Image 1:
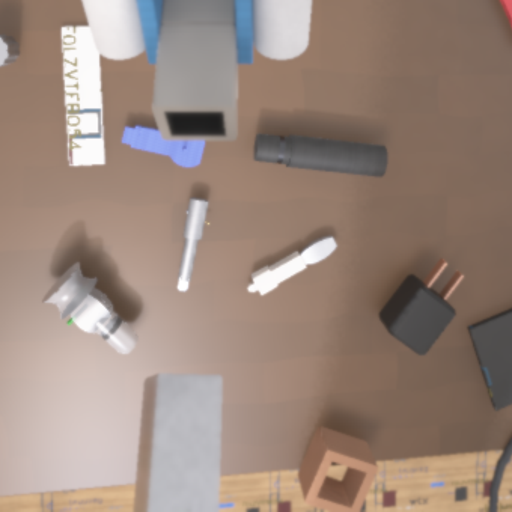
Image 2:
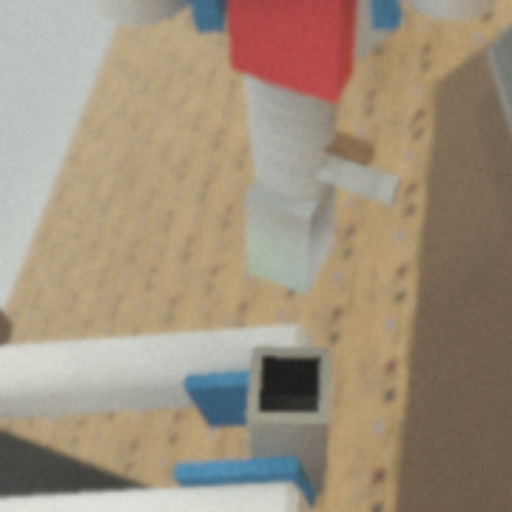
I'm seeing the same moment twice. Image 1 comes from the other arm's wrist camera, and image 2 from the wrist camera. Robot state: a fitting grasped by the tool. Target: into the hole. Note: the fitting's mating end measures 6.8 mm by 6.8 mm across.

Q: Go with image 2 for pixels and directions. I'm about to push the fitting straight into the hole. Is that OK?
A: No. Roll the fitting 21° counterclockwise, as seen from its rear end. Then guide it straight in.
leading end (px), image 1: x=182, y=376
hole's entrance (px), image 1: x=196, y=124
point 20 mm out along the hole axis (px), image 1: x=187, y=281
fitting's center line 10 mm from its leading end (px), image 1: x=176, y=489
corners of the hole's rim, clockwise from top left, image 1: x=163, y=111, x=223, y=111, x=226, y=136, x=171, y=136
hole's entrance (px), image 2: x=289, y=384
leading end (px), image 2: x=290, y=259
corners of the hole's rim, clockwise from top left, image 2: x=262, y=355, x=320, y=357, x=318, y=413, x=257, y=411
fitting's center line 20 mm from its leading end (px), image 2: x=291, y=146
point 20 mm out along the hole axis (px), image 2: x=290, y=305
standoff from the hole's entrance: 29.8 mm
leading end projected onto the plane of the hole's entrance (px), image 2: x=290, y=383
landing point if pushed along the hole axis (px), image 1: x=196, y=124
